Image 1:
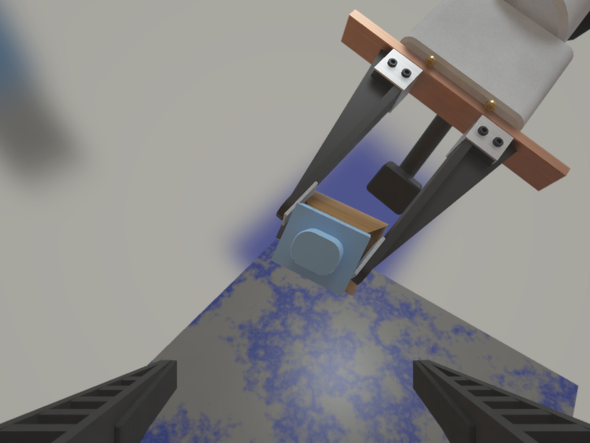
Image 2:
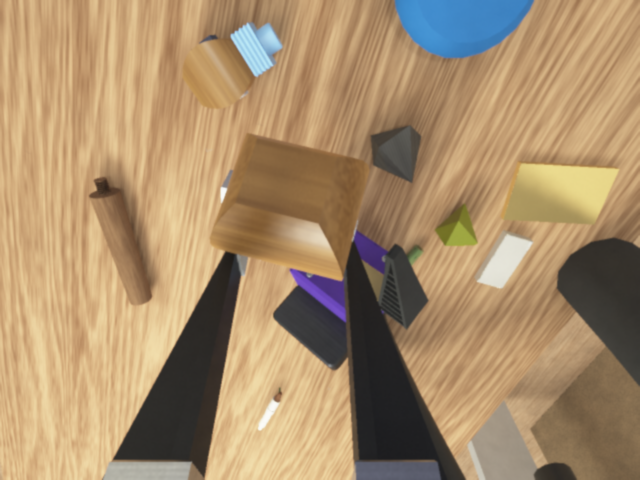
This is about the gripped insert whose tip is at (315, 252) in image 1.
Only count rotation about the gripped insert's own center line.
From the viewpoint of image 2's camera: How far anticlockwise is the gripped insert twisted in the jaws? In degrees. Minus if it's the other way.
-15
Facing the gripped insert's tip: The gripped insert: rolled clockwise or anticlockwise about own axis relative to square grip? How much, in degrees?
15° anticlockwise
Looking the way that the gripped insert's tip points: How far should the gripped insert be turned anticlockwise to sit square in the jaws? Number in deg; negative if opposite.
+15
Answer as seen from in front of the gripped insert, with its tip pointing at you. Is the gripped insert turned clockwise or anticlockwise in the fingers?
anticlockwise
